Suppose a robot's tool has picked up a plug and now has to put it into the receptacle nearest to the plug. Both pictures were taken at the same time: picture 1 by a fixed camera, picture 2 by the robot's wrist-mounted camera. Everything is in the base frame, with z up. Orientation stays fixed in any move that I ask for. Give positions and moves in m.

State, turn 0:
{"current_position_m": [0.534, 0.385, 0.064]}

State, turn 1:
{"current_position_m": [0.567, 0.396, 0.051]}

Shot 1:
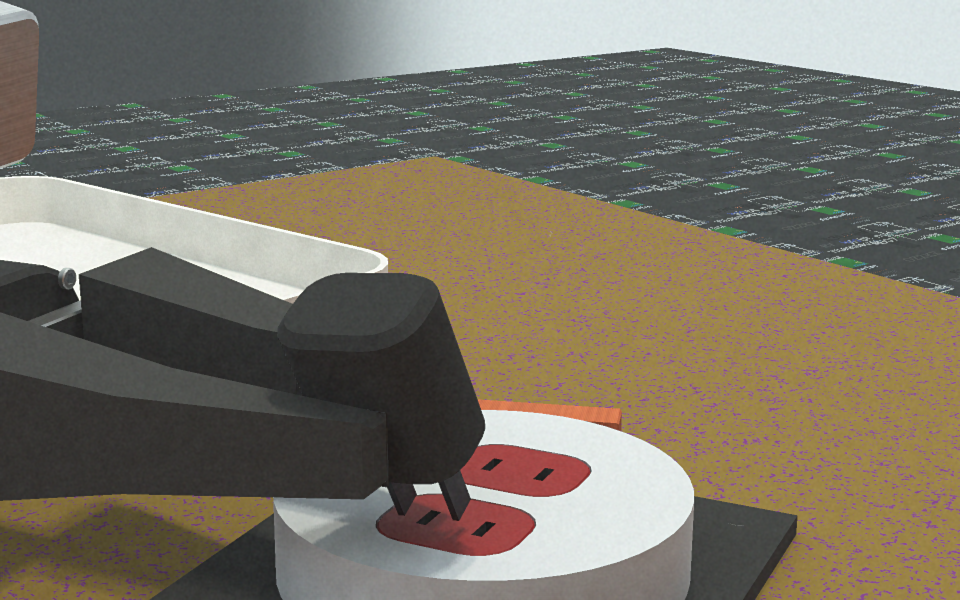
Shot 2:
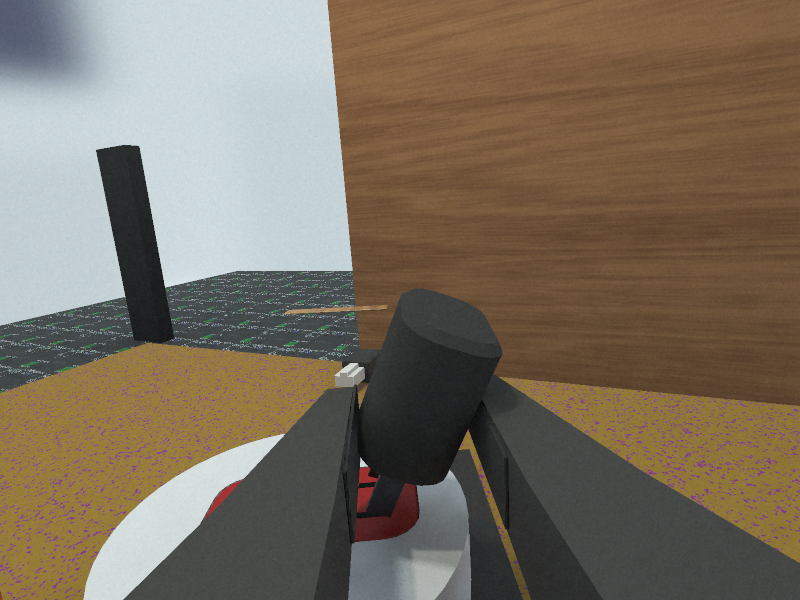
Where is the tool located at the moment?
[0.567, 0.396, 0.051]
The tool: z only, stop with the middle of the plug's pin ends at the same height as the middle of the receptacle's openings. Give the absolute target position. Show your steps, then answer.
Now at [0.567, 0.396, 0.051]
Move by [0.000, 0.000, -0.004]
x: 0.567 + 0.000 = 0.567
y: 0.396 + 0.000 = 0.396
z: 0.051 - 0.004 = 0.047
Final answer: [0.567, 0.396, 0.047]
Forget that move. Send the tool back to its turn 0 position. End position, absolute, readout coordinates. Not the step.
[0.534, 0.385, 0.064]
